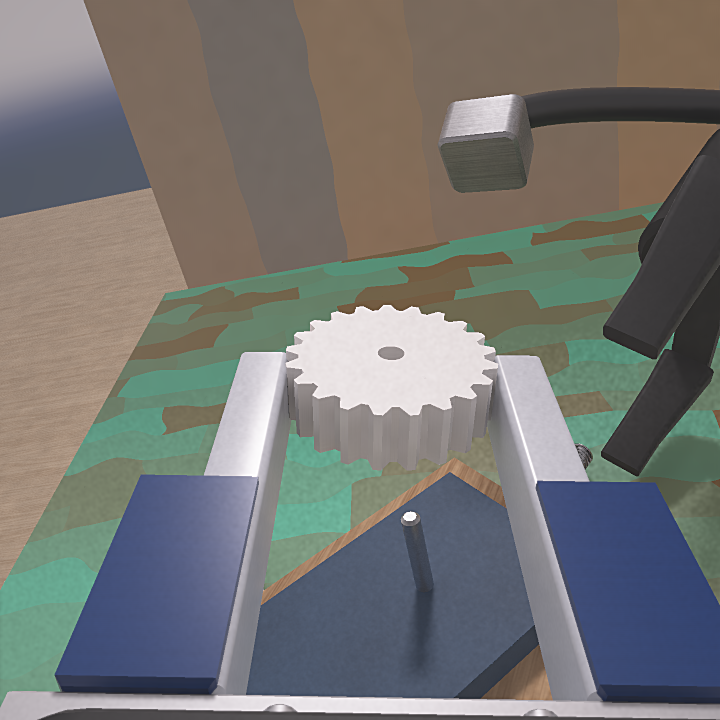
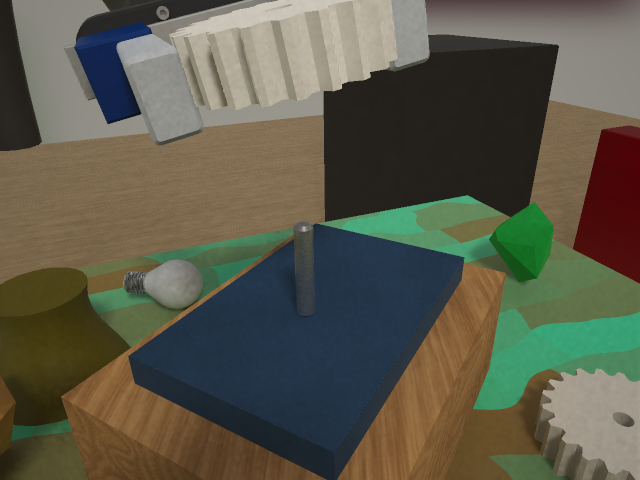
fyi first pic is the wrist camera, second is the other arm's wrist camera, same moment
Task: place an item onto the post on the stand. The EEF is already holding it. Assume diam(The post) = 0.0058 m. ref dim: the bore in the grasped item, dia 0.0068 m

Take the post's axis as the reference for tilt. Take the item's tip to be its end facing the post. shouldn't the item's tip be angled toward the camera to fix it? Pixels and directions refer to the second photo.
yes

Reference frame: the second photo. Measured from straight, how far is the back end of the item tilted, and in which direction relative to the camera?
4°, toward the camera

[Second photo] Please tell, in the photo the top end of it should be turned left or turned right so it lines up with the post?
right
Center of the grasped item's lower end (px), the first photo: [389, 404]
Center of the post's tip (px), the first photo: [409, 516]
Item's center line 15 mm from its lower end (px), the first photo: [391, 355]
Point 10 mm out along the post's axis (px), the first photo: [404, 491]
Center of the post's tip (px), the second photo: [303, 224]
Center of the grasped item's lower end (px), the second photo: [293, 74]
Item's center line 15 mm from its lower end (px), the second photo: [279, 11]
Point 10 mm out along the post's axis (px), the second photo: [302, 191]
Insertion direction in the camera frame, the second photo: [0.01, 0.90, 0.44]
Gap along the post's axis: 42 mm
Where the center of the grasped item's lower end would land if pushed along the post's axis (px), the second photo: [299, 223]
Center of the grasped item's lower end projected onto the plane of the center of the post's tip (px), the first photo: [413, 517]
